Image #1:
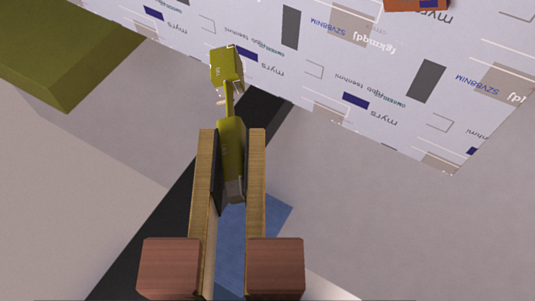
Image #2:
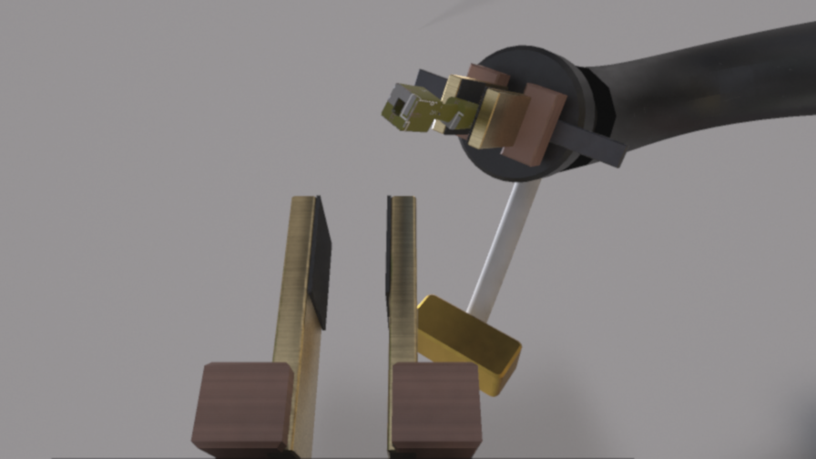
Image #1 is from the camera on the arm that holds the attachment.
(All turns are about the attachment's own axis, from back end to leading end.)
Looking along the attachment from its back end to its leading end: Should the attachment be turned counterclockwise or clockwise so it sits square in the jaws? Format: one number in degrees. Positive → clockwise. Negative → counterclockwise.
12

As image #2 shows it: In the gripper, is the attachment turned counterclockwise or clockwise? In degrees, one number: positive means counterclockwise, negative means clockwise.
-12

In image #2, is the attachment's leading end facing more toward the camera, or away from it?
Toward
